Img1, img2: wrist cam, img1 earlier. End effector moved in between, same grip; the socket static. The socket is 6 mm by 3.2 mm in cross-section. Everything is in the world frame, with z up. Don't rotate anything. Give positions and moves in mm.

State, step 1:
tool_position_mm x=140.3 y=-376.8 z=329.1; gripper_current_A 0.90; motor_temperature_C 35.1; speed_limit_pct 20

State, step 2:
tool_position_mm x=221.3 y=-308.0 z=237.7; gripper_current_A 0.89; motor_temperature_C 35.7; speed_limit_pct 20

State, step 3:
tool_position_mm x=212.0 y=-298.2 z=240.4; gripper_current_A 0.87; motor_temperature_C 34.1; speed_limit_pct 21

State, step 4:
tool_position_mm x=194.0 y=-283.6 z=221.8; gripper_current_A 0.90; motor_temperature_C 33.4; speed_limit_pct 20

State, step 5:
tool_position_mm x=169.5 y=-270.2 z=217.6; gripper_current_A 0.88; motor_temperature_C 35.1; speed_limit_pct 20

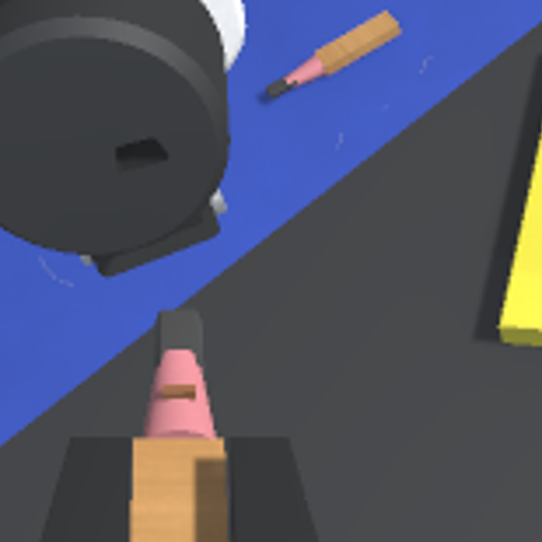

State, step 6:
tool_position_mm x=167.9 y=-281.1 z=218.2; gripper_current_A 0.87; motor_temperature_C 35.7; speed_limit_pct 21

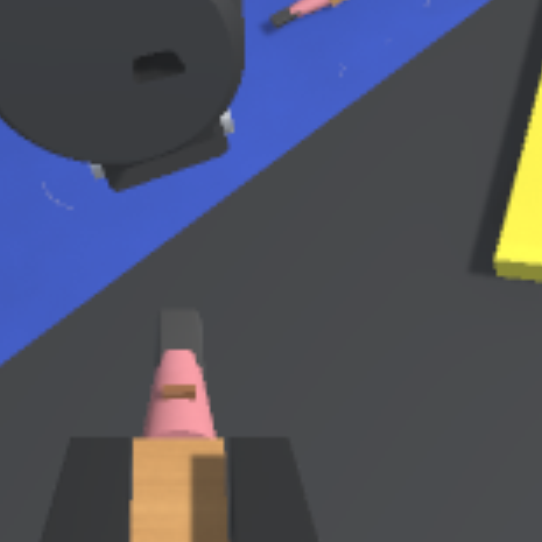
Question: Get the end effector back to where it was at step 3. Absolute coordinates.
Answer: x=212.0 y=-298.2 z=240.4
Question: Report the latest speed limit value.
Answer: 21%
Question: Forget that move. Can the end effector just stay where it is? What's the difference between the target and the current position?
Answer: x=0.0 y=0.0 z=0.0
